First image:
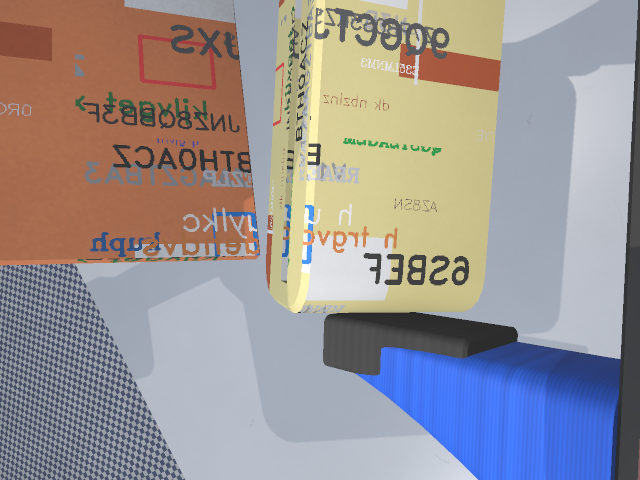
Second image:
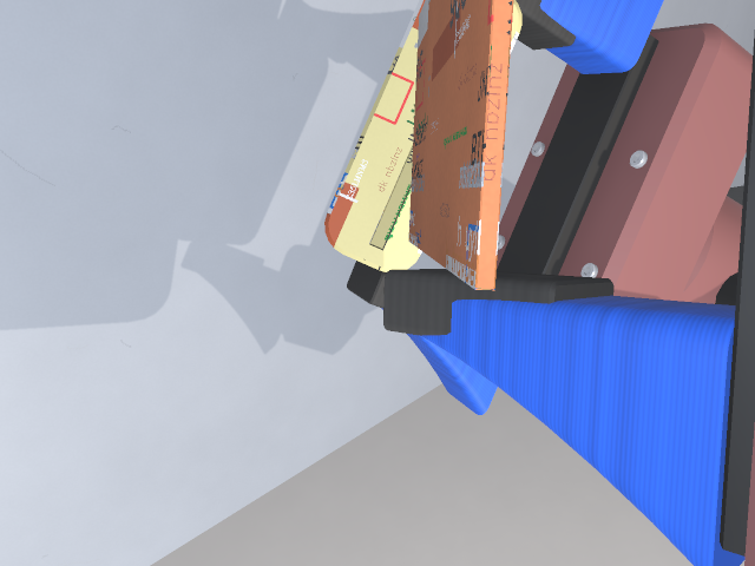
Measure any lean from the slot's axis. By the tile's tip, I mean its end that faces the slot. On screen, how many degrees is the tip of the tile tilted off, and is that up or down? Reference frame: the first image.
2°, up

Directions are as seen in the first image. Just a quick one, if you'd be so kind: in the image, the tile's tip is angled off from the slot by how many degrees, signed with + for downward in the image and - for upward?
-2°

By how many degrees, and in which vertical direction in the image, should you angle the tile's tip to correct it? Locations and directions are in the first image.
2° down

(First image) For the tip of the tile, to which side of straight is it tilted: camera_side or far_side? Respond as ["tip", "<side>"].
["tip", "far_side"]

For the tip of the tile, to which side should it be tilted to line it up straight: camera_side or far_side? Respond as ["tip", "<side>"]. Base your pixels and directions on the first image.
["tip", "camera_side"]

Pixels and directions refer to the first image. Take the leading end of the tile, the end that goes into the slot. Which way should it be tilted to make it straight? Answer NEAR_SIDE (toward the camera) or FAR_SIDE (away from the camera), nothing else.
NEAR_SIDE

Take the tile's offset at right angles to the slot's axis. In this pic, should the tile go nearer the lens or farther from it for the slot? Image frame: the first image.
Nearer

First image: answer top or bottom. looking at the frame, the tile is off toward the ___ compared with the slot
top

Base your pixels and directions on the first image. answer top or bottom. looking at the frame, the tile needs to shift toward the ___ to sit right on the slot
bottom

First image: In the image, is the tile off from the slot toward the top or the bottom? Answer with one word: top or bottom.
top
